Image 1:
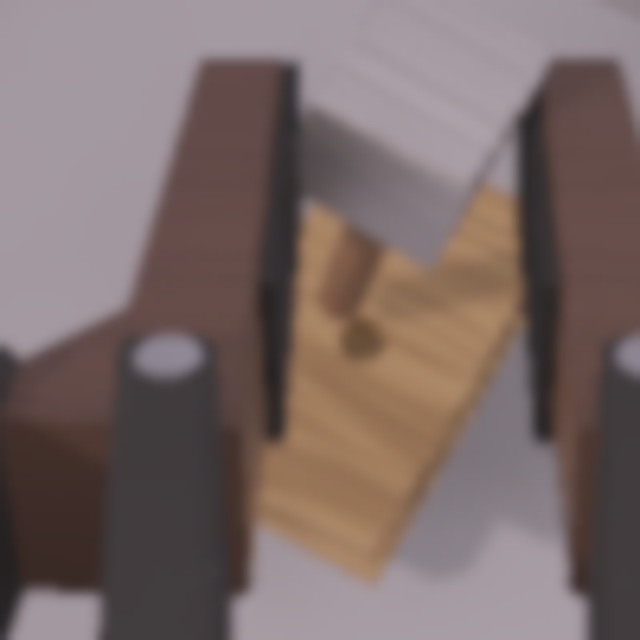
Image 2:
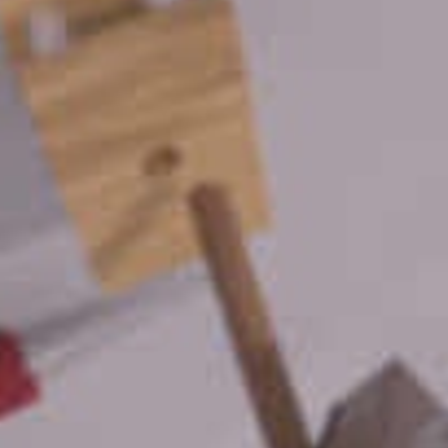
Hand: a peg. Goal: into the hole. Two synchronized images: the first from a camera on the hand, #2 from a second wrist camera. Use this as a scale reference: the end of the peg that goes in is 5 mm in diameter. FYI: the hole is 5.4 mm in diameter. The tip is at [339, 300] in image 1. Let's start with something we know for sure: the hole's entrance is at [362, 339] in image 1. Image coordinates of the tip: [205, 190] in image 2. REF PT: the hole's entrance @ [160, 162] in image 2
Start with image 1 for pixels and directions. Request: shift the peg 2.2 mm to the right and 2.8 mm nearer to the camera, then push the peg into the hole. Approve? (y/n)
No. Swing the peg's back end 10° to the left, pivoting on its tip. Then make that move, and push it straight in.
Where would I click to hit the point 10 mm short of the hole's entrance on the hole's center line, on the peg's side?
[360, 310]
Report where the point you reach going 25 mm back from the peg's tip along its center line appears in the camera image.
[374, 217]
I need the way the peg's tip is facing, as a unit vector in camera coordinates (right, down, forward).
[-0.17, 0.48, 0.86]
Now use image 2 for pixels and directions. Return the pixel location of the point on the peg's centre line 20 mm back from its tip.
[252, 337]
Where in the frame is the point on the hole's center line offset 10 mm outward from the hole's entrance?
[192, 224]
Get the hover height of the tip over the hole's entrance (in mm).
5.5
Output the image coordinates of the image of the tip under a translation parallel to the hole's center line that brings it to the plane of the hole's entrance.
[187, 157]
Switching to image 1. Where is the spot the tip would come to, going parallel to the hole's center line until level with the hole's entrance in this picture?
[340, 317]
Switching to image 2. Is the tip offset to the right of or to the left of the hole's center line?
right
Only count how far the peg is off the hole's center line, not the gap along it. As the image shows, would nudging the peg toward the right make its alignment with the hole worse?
Yes
